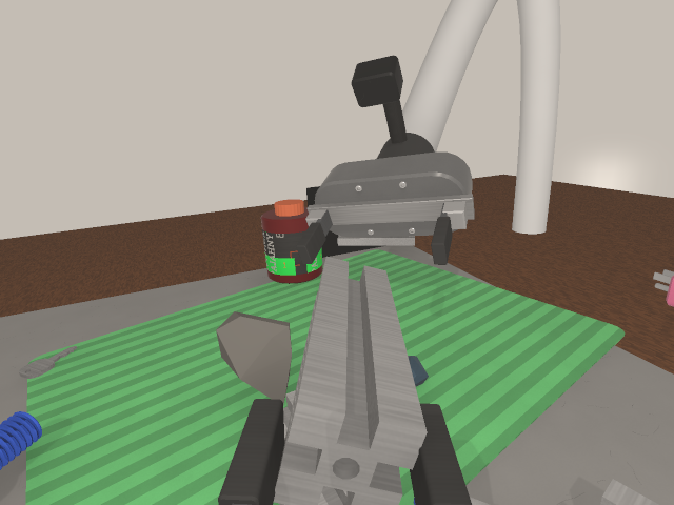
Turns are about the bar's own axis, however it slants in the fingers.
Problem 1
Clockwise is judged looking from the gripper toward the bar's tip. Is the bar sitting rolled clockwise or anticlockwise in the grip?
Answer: Clockwise

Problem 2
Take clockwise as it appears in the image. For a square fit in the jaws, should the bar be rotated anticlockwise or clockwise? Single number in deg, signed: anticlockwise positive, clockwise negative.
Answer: 13

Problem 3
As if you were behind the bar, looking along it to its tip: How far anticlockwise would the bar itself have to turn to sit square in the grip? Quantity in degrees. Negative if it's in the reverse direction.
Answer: 13

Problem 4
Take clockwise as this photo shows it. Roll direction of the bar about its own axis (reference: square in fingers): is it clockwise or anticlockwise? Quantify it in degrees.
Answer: Clockwise, 13 degrees
